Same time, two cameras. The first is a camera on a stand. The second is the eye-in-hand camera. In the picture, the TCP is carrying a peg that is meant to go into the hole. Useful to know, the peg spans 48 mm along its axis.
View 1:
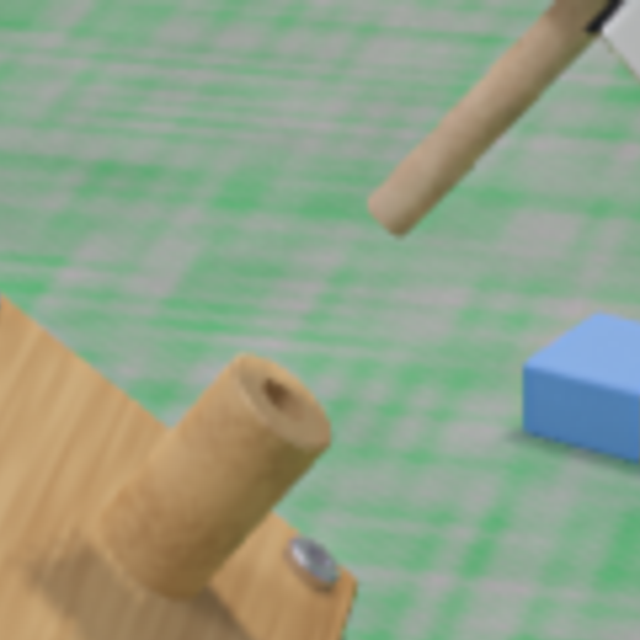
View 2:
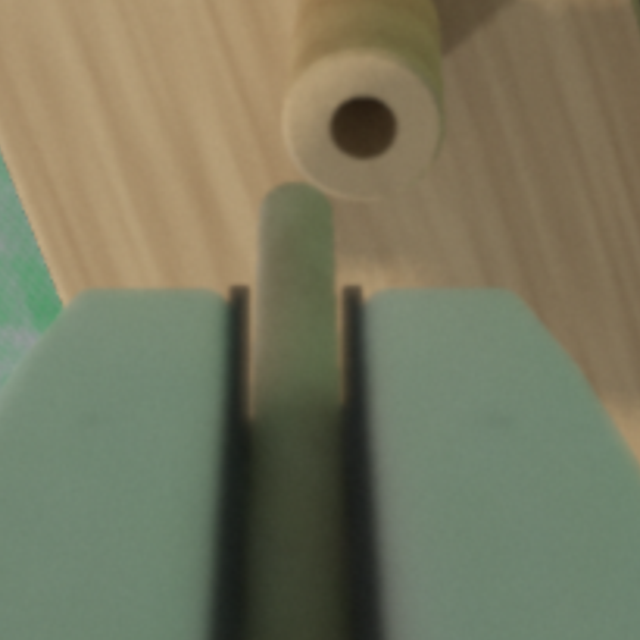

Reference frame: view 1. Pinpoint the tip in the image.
(386, 217)
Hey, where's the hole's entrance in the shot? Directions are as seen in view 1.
(284, 400)
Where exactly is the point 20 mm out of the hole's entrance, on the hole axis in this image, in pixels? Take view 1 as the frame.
(437, 226)
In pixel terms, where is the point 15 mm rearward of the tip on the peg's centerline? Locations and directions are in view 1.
(512, 86)
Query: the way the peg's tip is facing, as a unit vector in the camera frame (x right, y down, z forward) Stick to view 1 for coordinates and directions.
[-0.68, 0.56, 0.48]
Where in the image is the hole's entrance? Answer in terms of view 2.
(363, 127)
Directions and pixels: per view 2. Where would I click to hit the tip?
(295, 216)
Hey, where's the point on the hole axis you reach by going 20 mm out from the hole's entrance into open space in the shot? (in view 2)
(359, 261)
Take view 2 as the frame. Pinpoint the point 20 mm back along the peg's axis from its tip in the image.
(296, 379)
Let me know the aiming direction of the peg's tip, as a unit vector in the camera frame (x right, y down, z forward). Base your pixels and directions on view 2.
[0.03, -0.32, 0.95]
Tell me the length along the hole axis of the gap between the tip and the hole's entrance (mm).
17 mm
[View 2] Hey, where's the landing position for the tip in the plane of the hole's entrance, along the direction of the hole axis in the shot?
(306, 108)
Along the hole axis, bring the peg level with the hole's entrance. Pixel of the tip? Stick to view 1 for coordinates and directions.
(259, 364)
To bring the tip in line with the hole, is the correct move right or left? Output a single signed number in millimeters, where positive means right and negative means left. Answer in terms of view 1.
3
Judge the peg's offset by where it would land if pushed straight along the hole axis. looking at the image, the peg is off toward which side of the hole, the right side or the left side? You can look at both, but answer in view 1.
the left side
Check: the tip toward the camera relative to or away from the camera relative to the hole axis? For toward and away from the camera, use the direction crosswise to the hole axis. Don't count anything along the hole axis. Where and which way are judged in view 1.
Away
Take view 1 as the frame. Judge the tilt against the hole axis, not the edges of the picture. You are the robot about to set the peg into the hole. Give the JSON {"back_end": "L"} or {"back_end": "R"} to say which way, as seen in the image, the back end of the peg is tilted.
{"back_end": "R"}
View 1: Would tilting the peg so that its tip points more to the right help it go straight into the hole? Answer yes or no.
yes
